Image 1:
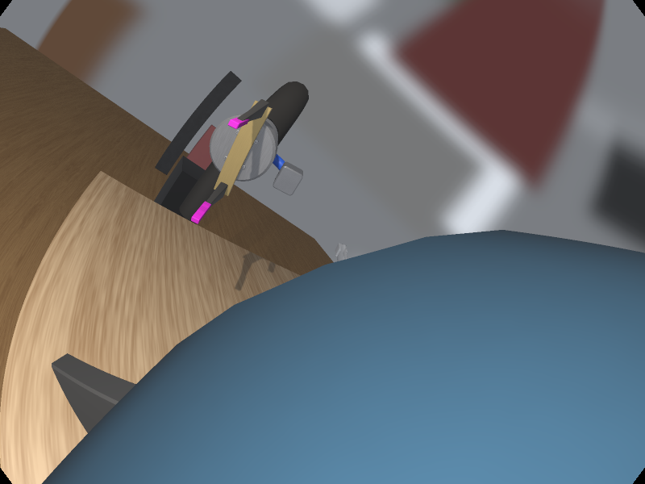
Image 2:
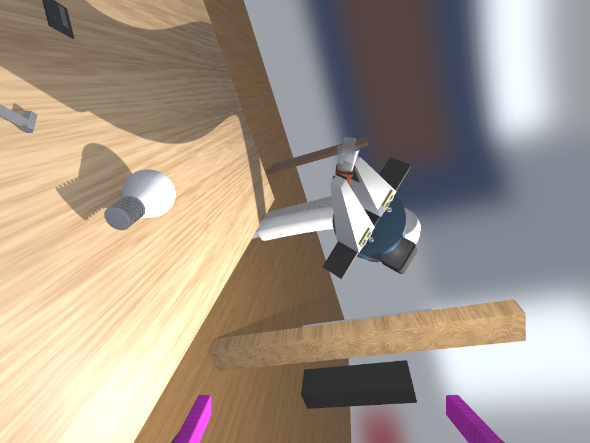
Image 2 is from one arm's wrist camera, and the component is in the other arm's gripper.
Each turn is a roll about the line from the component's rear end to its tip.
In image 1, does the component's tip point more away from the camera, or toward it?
away

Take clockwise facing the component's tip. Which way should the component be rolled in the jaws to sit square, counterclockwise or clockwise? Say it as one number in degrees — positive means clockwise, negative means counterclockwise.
+23

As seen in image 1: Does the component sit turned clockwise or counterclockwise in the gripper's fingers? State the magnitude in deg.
clockwise, 23 deg

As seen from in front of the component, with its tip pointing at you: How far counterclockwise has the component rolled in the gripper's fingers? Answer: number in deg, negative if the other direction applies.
+23
